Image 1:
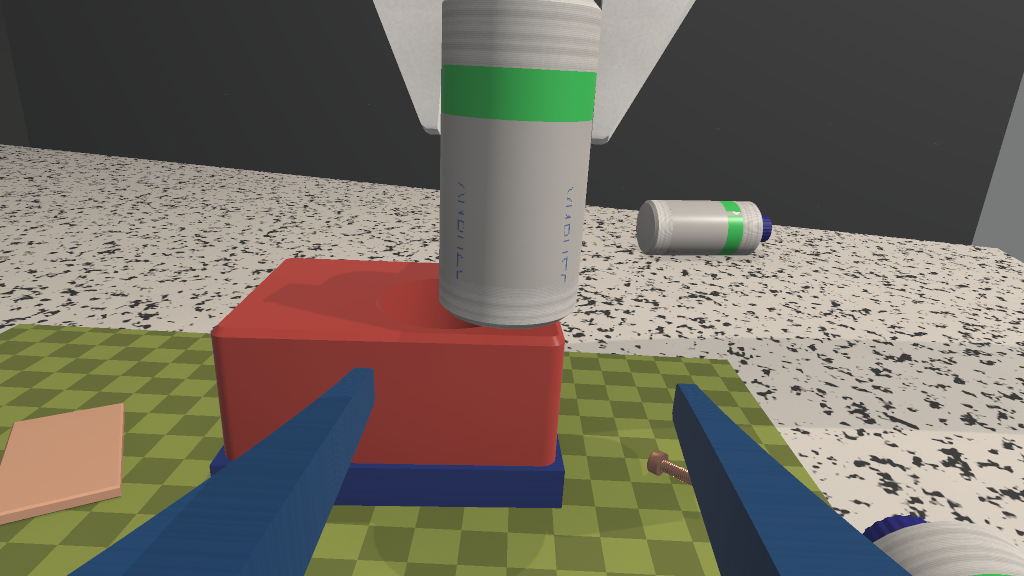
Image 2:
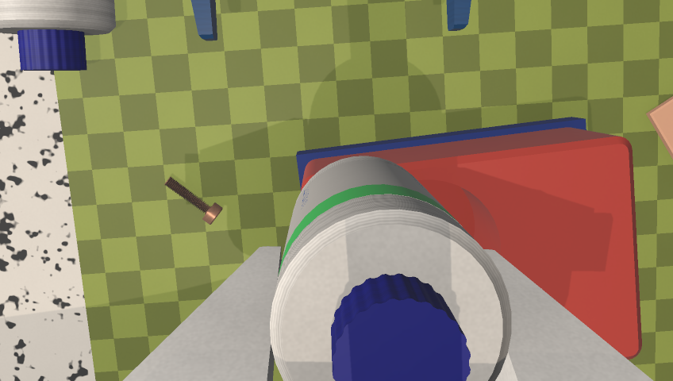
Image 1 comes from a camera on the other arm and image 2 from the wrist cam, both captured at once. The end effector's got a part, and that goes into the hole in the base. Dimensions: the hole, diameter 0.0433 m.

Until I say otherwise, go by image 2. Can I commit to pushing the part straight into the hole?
No. Move the part 19 mm right and 9 mm down in the image. Then push it straight in.
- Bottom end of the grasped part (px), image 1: [507, 305]
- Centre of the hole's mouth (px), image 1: [448, 301]
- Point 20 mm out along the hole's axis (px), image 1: [449, 237]
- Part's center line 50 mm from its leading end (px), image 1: [516, 126]
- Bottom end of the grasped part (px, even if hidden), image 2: [362, 224]
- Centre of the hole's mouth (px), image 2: [426, 253]
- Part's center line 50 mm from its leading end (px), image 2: [376, 277]
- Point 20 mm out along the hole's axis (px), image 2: [438, 273]
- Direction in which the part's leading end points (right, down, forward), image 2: [-0.02, -0.16, 0.99]
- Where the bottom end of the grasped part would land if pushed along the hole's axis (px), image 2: [361, 222]
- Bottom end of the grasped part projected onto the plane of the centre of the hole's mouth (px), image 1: [506, 317]

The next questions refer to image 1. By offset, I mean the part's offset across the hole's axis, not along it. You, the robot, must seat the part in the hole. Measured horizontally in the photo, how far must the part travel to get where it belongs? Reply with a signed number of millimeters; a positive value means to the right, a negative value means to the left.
-18 mm

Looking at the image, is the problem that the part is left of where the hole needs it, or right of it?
It's right of it.

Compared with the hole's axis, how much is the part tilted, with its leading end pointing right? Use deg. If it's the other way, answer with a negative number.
0
